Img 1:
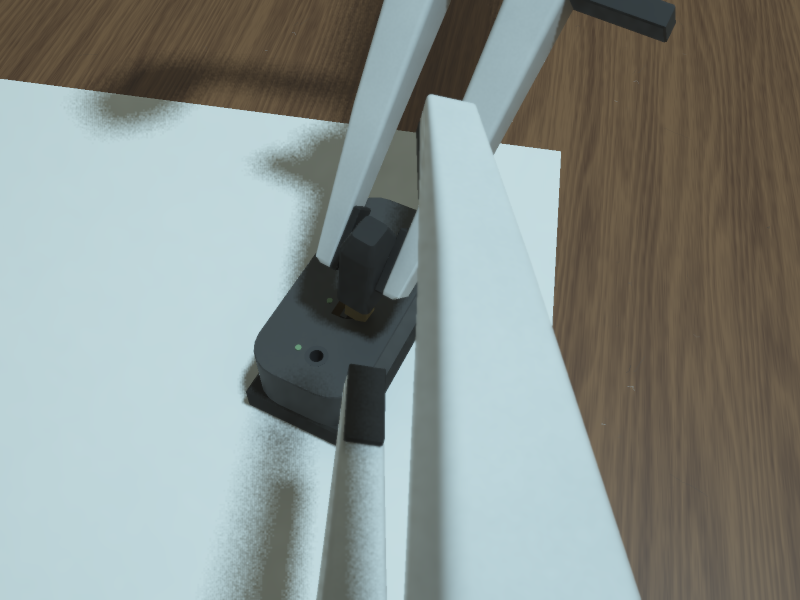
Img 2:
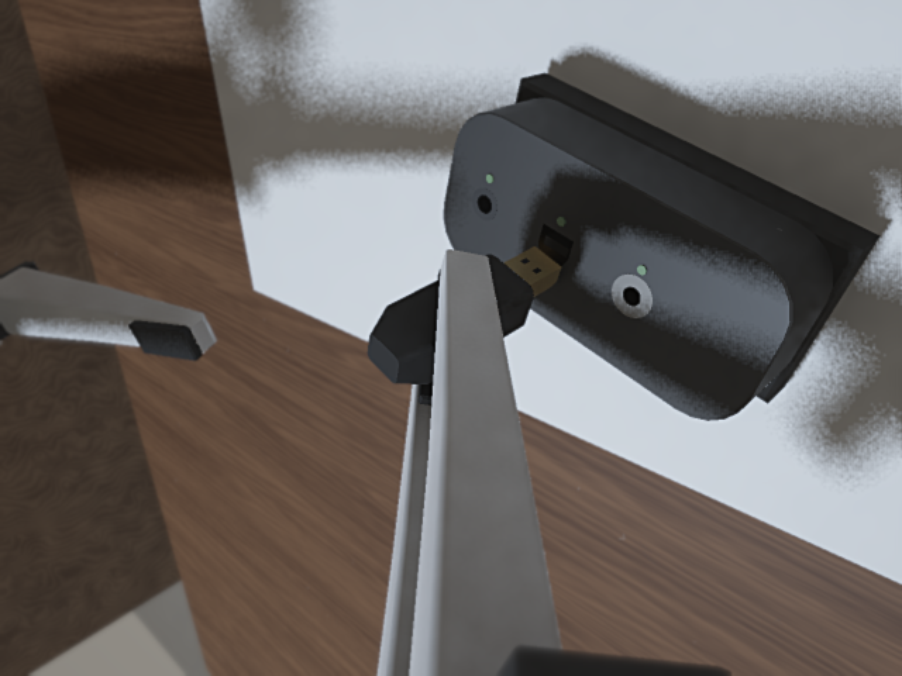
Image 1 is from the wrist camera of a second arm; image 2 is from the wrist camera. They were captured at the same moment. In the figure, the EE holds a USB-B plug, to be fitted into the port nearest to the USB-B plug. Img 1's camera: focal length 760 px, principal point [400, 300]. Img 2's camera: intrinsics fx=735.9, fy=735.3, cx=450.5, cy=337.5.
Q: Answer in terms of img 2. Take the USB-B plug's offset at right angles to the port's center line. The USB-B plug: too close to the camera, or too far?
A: Too far
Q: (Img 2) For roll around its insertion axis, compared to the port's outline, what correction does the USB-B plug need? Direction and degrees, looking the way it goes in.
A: Counterclockwise 5°
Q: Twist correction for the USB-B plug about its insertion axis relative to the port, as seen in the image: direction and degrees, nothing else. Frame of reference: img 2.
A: counterclockwise 5°
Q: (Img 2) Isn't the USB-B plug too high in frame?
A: No
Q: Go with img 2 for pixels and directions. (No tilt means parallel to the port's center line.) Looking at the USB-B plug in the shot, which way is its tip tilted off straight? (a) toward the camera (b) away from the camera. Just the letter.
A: a
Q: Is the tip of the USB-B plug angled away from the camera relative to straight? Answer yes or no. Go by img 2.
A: no
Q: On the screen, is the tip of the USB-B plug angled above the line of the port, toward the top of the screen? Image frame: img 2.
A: Yes
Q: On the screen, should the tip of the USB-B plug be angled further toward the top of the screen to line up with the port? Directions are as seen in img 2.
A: No
